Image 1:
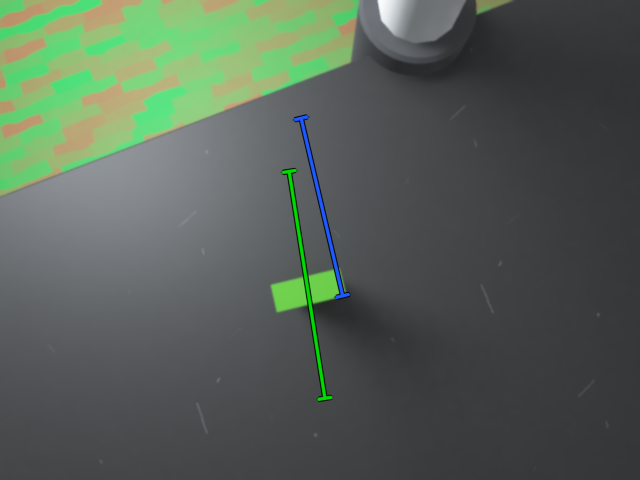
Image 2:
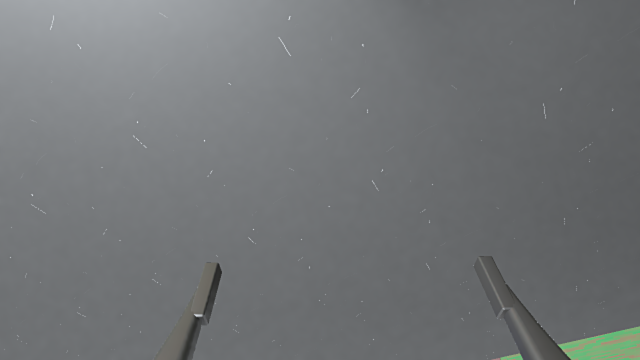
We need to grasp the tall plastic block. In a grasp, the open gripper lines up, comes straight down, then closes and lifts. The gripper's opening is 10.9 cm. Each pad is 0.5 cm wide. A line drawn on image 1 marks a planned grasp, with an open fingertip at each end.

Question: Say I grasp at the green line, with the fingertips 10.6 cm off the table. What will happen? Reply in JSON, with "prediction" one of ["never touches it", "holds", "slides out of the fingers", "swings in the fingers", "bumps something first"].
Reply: {"prediction": "holds"}

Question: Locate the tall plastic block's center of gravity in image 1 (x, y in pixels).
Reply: [311, 289]
